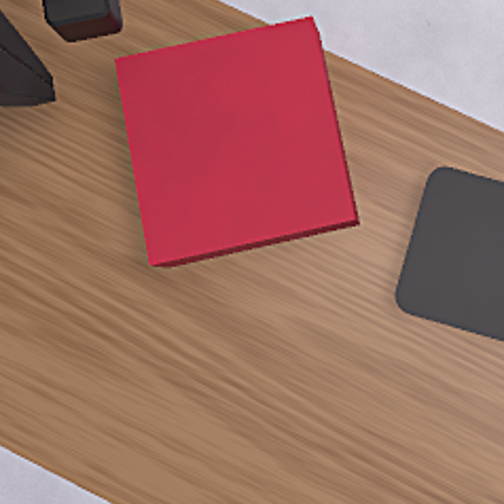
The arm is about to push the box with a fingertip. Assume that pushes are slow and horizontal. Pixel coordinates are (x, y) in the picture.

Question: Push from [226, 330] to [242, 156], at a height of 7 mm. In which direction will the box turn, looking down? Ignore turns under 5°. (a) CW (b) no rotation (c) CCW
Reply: b
